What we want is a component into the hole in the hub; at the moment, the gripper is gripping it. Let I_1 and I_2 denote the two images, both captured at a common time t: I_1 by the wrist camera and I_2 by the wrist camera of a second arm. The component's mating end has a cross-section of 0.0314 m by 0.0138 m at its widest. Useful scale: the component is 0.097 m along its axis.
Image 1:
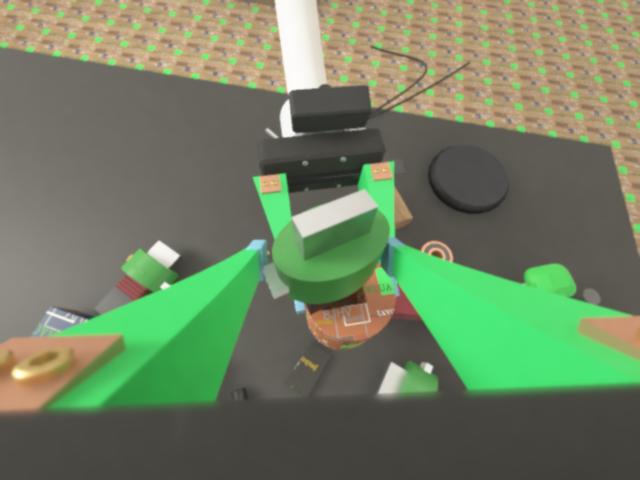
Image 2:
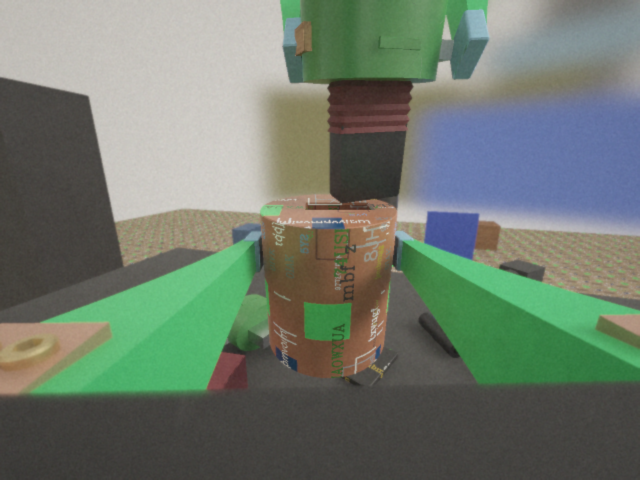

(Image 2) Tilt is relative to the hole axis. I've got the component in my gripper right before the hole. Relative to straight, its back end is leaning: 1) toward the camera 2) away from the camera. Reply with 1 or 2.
1

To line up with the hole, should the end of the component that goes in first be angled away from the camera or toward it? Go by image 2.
toward

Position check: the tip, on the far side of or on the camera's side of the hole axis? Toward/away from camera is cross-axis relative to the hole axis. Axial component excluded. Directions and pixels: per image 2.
far side

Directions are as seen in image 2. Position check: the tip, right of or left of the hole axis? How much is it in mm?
12.3 mm right

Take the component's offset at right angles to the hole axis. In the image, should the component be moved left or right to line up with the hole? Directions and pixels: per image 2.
Left

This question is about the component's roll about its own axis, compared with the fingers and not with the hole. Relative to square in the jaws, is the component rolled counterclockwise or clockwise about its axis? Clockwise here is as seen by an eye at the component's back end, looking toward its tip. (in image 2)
counterclockwise

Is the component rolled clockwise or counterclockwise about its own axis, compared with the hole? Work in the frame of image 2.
counterclockwise

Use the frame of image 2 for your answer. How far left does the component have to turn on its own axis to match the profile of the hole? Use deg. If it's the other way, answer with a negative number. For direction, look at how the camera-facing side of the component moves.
18
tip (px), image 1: (326, 297)
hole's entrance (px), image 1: (342, 296)
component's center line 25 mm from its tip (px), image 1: (327, 282)
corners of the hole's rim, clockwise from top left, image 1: (319, 290), (362, 284), (366, 303), (322, 309)
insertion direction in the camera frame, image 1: [-0.02, 0.44, 0.90]
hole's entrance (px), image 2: (338, 206)
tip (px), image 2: (363, 195)
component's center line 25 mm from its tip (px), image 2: (366, 143)
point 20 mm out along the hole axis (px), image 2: (339, 165)
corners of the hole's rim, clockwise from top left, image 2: (307, 203), (367, 202), (372, 209), (307, 209)
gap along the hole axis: 5.2 mm
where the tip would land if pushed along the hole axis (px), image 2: (363, 206)
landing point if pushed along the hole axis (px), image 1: (326, 298)
